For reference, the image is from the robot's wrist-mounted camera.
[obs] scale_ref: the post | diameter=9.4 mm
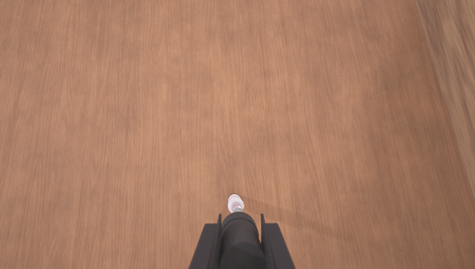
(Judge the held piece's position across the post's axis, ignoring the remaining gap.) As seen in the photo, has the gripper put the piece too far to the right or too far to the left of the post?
It has put it too far to the left.

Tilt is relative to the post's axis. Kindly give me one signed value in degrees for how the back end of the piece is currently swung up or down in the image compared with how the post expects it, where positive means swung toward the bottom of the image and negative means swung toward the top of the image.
+9°
